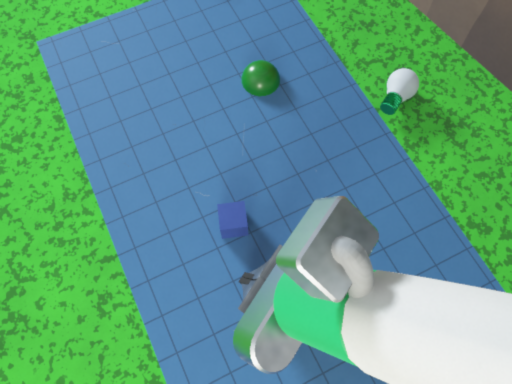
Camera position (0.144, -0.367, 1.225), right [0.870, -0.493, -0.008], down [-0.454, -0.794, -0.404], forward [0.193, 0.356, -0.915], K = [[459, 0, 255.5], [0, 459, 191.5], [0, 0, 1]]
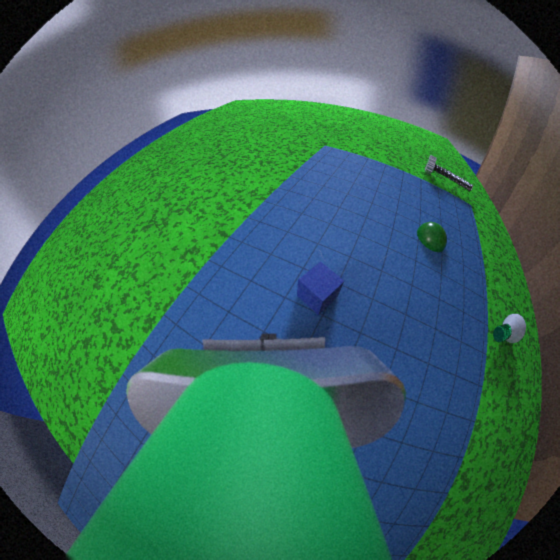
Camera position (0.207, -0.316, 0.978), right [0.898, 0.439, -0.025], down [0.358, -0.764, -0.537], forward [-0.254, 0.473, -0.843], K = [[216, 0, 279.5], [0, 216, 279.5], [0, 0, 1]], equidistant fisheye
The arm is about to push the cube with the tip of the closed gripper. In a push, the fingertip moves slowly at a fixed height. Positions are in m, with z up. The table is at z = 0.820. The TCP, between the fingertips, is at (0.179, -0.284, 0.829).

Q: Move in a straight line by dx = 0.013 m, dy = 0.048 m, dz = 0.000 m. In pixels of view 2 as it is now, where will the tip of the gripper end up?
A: (313, 297)

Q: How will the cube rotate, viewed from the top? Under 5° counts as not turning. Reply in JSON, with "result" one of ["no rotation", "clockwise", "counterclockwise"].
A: {"result": "no rotation"}

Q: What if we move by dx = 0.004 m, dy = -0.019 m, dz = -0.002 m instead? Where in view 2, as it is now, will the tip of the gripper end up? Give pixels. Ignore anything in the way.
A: (262, 371)
